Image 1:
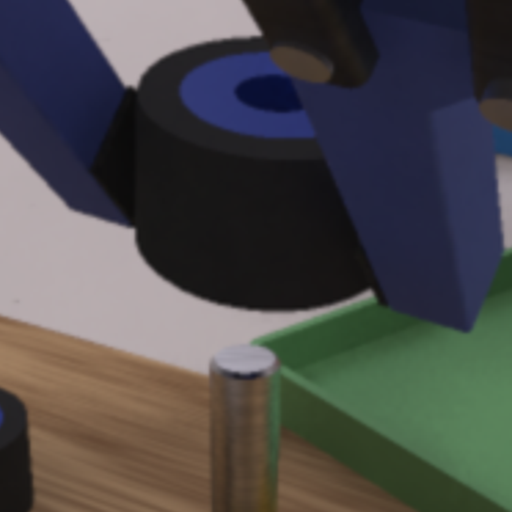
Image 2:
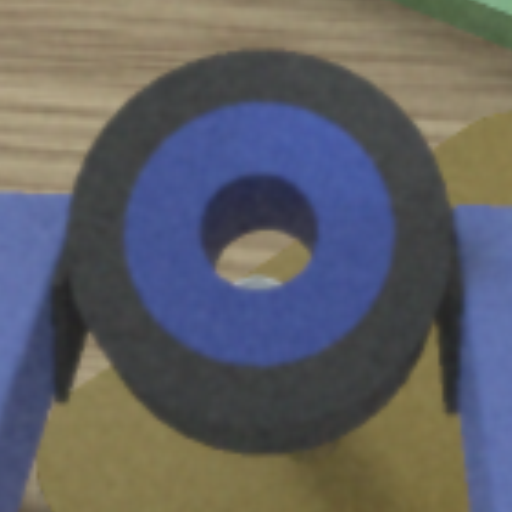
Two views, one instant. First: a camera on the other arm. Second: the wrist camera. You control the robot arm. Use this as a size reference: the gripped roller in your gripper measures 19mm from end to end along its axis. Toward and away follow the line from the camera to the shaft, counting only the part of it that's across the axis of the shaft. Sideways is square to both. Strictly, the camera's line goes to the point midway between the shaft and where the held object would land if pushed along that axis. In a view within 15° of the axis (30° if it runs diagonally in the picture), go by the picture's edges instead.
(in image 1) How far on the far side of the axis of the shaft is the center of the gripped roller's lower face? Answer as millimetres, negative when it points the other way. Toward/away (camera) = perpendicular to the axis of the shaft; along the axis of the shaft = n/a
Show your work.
Image 1: bottom at (265, 242), shaft at (244, 358)
Image 2: bottom at (265, 281), shaft at (254, 316)
Let g be the gap along the axis, d the offset away from image 1's camera, and s the offset to the right in image 1
s ≈ 2.4 mm
In image 1 it looks 13.3 mm out along the axis: 0.88 g + 0.47 d = 13.3
In image 2 it looks 2.3 mm out along the axis: 0.32 g + 0.95 d - 0.03 s = 2.3
Solving: g = 16.8 mm, d = -3.2 mm
=> -3.2

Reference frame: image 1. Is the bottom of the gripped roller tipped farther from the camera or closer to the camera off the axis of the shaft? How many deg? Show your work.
Bottom at (265, 242)
10 mm back along its center line: (271, 165)
If it were straight, that would be at (266, 160)
The difference has a component of 4.2 px closer to the camera
At about 3.15 px/mm, that's 4.2 / 3.15 = 1.3 mm
Its back end leans asin(1.3 / 10) = 7° that way, so its bottom points farther from the camera
=> 7 degrees farther

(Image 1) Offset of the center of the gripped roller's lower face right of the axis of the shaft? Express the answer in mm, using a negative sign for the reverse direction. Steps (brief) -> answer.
Bottom at (265, 242), shaft at (244, 358)
Gap along the axis ≈ 16.7 mm
Pushed straight on, it lands at (264, 370)
Its miss has a component of 19.5 px right
Scale that way ≈ 8.25 px/mm
Offset = 19.5 / 8.25 = 2.4 mm
=> 2.4

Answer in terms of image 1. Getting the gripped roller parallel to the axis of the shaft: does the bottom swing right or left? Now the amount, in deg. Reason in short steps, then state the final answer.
Bottom at (265, 242)
10 mm back along its center line: (271, 165)
If it were straight, that would be at (266, 160)
The difference has a component of 5.3 px right
At about 9.04 px/mm, that's 5.3 / 9.04 = 0.6 mm
Its back end leans asin(0.6 / 10) = 3° that way, so its bottom points left
=> 3 degrees right

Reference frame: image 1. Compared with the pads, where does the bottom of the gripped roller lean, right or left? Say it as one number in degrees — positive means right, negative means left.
0
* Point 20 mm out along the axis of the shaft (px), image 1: (245, 205)
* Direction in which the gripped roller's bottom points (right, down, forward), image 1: [-0.01, 0.80, 0.60]
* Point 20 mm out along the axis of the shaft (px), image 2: (221, 250)
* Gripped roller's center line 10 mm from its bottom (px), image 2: (262, 255)
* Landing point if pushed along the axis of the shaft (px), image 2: (289, 335)
